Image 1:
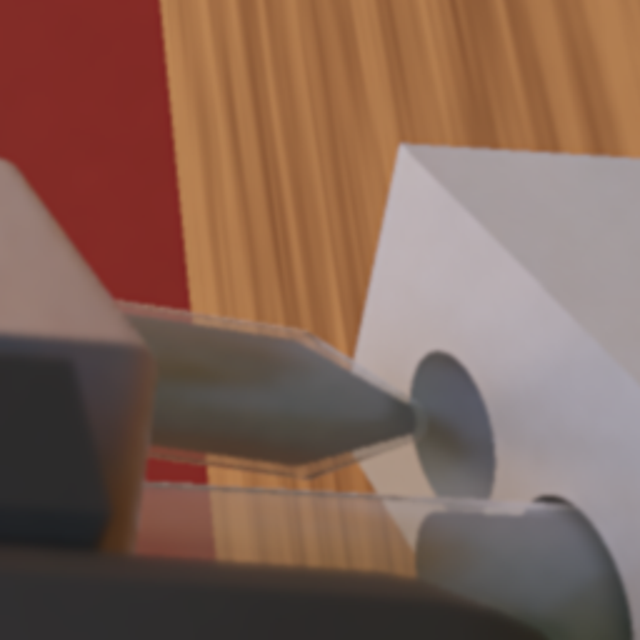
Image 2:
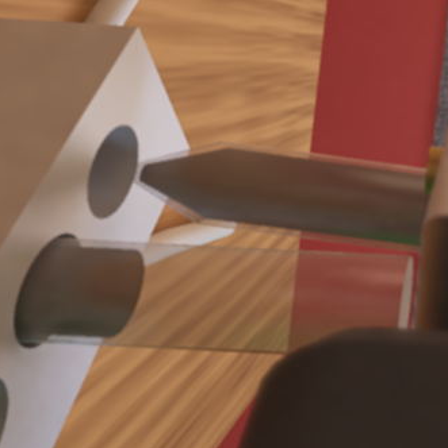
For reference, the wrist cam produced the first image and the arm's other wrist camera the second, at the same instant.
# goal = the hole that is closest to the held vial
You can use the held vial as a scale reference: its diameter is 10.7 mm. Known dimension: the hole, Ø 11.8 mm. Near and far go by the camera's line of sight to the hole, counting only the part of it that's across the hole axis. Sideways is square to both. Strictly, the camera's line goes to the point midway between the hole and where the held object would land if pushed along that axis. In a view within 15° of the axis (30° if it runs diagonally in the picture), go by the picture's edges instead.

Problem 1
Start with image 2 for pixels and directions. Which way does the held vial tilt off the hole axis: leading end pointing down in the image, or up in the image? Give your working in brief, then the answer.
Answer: Leading end at (137, 171)
30 mm back along its center line: (364, 202)
If it were straight, that would be at (365, 184)
The difference has a component of 18.0 px down in the image
At about 7.92 px/mm, that's 18.0 / 7.92 = 2.3 mm
Its tail end leans asin(2.3 / 30) = 4° that way, so its leading end points up in the image
=> up

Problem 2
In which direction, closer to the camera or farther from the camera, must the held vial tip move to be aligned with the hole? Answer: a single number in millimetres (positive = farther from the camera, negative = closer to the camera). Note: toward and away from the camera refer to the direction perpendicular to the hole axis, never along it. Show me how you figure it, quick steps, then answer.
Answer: Image 2: leading end at (137, 171), hole at (114, 170)
Image 1: leading end at (416, 420), hole at (450, 432)
Let g be the gap along the axis, d the offset away from image 2's camera, and s the offset downward in image 2
s ≈ 0.0 mm
In image 2 it looks 2.6 mm out along the axis: 0.89 g + 0.45 d = 2.6
In image 1 it looks -0.7 mm across the axis (down is positive): -0.99 d + 0.15 s = -0.7
Solving: g = 2.6 mm, d = 0.7 mm
=> -0.7

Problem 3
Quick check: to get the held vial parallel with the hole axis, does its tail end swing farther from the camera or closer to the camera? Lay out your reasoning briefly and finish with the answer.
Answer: Leading end at (137, 171)
30 mm back along its center line: (364, 202)
If it were straight, that would be at (365, 184)
The difference has a component of 3.6 px farther from the camera
At about 1.28 px/mm, that's 3.6 / 1.28 = 2.8 mm
Its tail end leans asin(2.8 / 30) = 5° that way, so its leading end points closer to the camera
=> closer
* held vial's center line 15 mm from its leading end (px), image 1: (236, 393)
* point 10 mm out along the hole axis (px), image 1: (325, 425)
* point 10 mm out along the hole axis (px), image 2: (191, 175)
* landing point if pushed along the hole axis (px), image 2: (117, 170)
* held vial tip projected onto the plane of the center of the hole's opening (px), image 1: (449, 422)

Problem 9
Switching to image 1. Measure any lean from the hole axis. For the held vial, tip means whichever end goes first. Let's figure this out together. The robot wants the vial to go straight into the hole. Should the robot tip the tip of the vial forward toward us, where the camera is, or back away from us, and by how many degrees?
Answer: Forward toward us, 5 degrees.

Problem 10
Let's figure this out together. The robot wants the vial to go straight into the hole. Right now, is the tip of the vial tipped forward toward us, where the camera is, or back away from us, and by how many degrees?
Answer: Back away from us, 5 degrees.
